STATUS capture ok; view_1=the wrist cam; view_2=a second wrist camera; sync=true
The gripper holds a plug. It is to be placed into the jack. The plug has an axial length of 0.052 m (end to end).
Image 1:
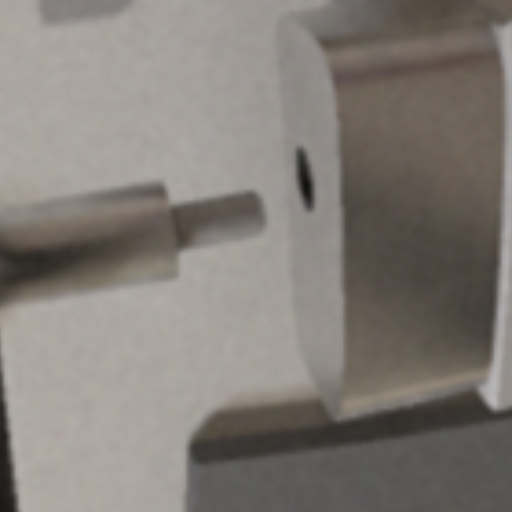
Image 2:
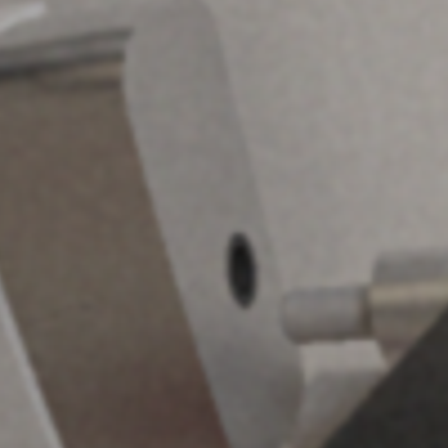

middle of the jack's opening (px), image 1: x=305, y=179
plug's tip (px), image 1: x=262, y=212
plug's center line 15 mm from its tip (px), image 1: x=134, y=235
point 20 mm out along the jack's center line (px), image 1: x=148, y=207
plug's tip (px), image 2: x=286, y=317
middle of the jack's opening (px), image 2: x=242, y=270
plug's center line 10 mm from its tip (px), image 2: x=380, y=310
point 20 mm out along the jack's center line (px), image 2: x=418, y=254
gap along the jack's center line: 7.9 mm
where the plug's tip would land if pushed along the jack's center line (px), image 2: x=216, y=322
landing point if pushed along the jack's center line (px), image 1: x=326, y=200
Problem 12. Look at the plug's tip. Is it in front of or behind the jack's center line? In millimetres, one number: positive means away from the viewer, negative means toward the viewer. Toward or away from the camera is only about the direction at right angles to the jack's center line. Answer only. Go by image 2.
-7.7
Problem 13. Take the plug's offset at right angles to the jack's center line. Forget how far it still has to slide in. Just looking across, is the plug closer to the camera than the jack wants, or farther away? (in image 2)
closer
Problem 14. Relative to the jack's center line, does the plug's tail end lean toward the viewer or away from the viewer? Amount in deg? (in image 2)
1° toward
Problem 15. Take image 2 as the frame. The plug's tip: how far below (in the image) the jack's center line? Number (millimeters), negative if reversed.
+5.2
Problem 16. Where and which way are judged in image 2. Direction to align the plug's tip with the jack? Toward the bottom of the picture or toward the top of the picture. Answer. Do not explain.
up
